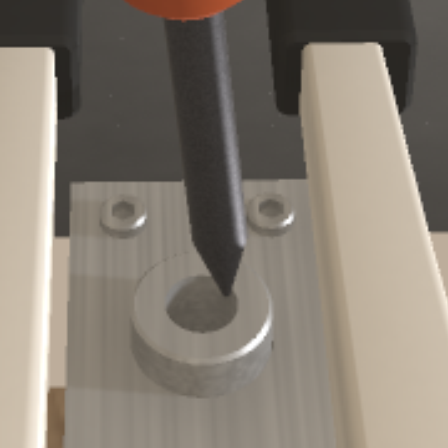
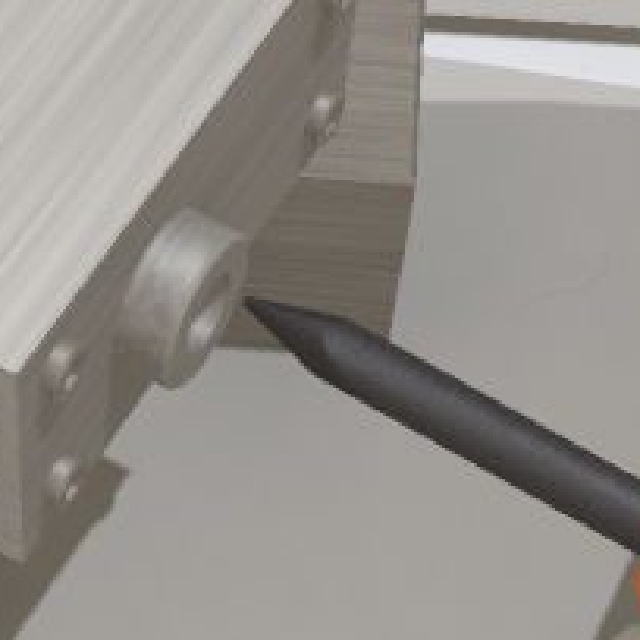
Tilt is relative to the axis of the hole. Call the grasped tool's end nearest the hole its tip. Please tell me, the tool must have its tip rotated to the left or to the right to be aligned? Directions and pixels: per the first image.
To the left.
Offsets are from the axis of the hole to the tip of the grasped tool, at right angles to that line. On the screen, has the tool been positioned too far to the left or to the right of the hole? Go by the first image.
It has been positioned too far to the right.
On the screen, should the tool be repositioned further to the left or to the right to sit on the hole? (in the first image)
It should be repositioned further to the left.
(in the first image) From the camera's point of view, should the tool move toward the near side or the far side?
Toward the far side.
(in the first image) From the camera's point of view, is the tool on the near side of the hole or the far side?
The near side.
